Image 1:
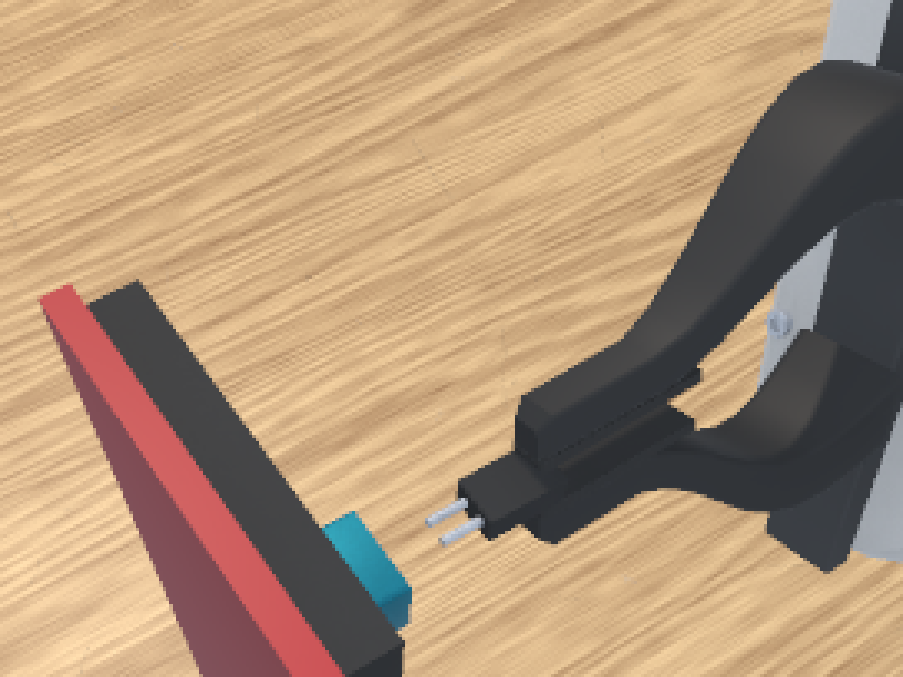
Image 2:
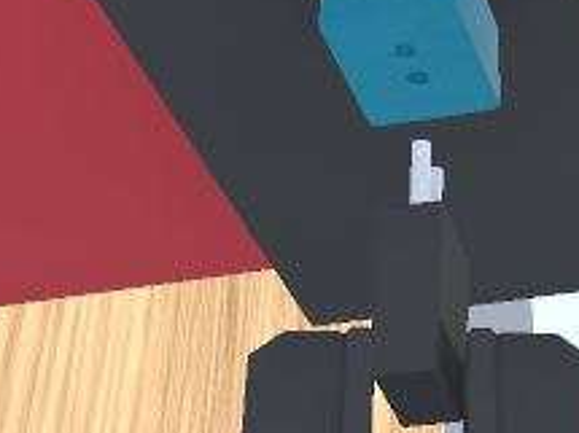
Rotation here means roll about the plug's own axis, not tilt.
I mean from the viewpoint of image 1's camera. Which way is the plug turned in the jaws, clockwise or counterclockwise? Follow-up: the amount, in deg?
clockwise, 15°

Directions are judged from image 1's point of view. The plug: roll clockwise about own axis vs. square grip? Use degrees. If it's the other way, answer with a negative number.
15
